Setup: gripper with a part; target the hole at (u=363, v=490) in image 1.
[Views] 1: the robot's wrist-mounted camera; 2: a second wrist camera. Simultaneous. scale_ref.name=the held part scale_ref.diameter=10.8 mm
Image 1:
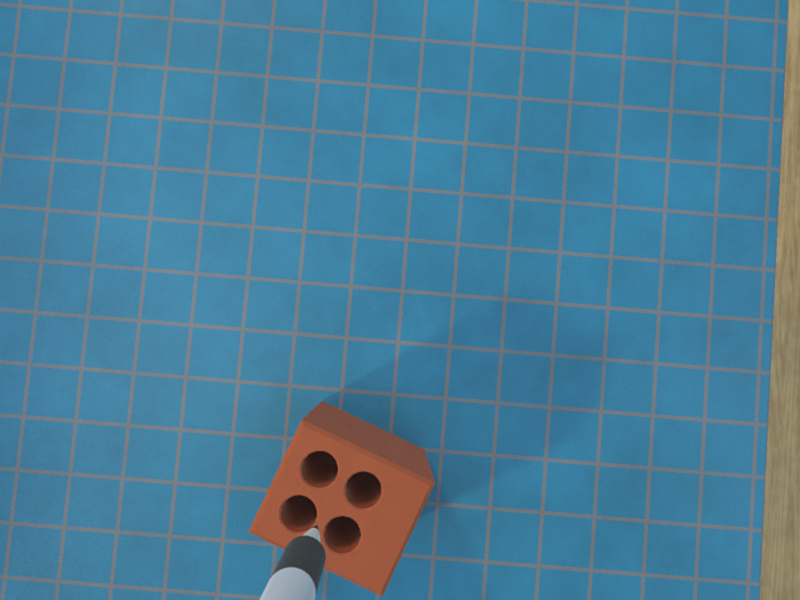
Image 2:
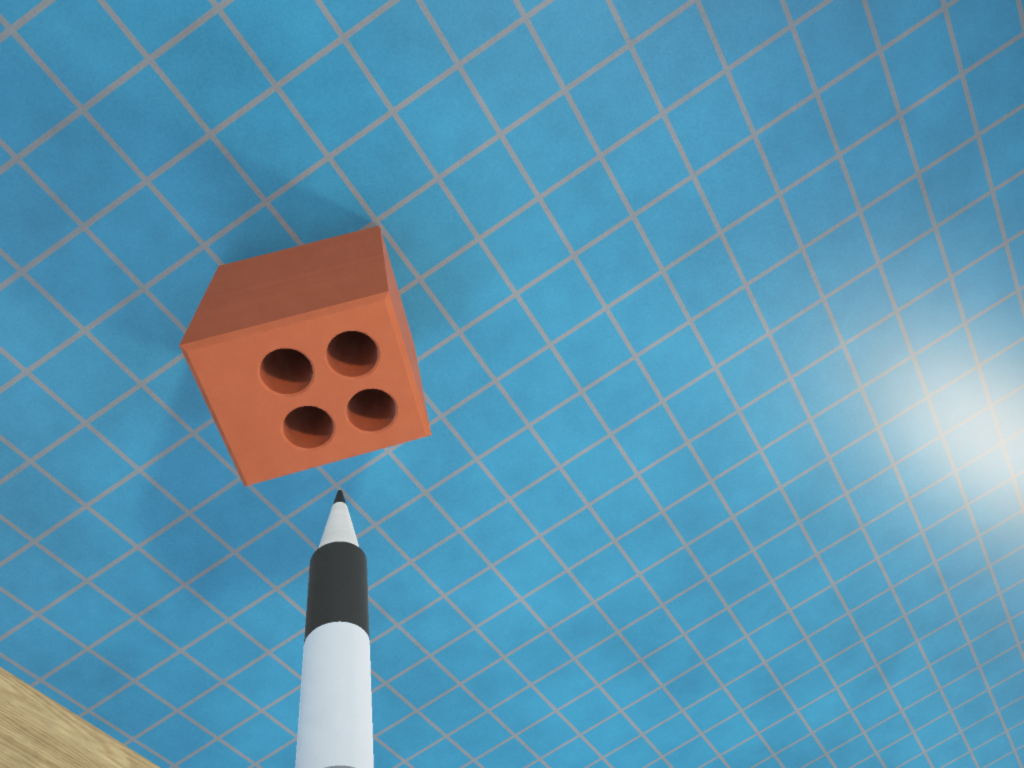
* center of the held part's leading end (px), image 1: (316, 527)
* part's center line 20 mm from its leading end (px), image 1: (306, 551)
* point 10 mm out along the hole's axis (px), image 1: (362, 497)
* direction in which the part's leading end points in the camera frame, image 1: [-0.01, 0.05, 1.00]
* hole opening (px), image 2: (308, 428)
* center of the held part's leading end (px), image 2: (339, 491)
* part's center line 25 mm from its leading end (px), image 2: (338, 566)
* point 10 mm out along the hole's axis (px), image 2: (306, 447)
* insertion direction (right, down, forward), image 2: [-0.19, -0.44, 0.88]
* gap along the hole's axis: 42.4 mm
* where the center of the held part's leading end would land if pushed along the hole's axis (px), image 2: (341, 402)
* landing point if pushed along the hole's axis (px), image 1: (330, 490)
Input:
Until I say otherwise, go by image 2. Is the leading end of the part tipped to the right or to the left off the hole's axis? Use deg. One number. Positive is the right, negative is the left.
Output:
0
